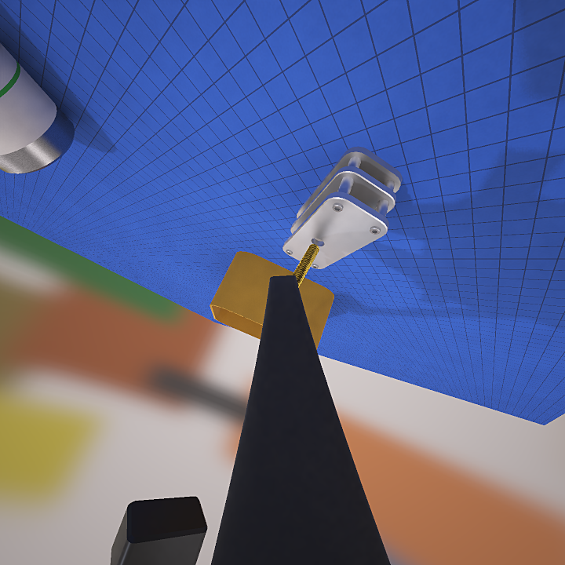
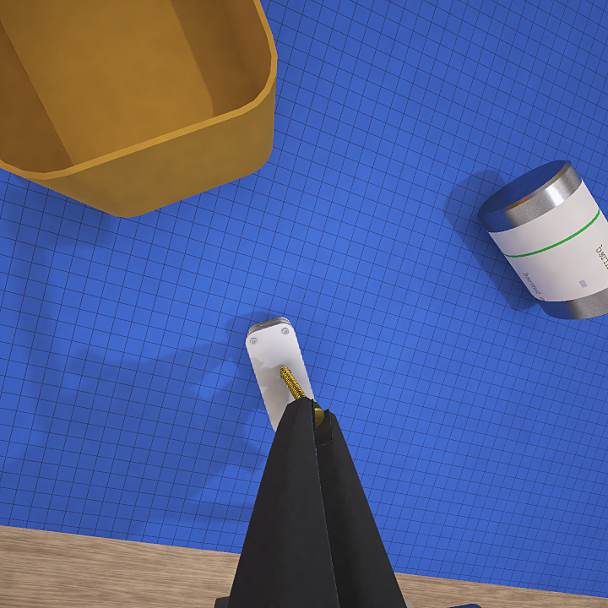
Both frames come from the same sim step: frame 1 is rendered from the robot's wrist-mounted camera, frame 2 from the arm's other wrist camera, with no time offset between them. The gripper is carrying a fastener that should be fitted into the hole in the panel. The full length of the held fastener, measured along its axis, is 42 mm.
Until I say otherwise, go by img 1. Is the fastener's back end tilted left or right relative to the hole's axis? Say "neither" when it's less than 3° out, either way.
left

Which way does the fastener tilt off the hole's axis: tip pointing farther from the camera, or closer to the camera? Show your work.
If it were straight, the fastener would be seen about 61° from end-on
It's seen about 41° from end-on
Its back end leans 61 - 41 = 20° closer to the camera, so its tip points farther from the camera
Answer: farther

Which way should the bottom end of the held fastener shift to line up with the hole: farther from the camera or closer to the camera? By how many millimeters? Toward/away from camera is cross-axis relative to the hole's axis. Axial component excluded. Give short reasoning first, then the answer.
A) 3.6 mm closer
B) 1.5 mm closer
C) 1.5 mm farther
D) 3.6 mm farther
Img 1: tip at (314, 248), hole at (317, 242)
Img 2: tip at (283, 370), hole at (285, 374)
Let g be the gap along the axis, d the offset away from img 1's camera, and s the offset to the right in img 1
s ≈ -0.6 mm
In img 1 it looks 3.5 mm out along the axis: 0.86 g + 0.5 d = 3.5
In img 2 it looks -2.6 mm out along the axis: 0.35 g - 0.87 d + 0.35 s = -2.6
Solving: g = 2.0 mm, d = 3.6 mm
Answer: A
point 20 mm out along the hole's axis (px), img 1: (305, 274)
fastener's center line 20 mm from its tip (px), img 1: (301, 271)
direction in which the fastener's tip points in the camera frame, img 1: [0.41, -0.67, 0.62]
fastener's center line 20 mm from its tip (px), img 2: (296, 390)
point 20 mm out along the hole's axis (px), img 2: (288, 387)
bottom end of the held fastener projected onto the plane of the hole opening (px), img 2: (283, 369)
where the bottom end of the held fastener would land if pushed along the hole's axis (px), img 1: (315, 245)

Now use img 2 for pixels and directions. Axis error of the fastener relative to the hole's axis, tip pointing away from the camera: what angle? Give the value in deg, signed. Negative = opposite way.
-17

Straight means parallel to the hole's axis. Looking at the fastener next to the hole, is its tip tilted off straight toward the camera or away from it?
Its tip is tilted off toward the camera.
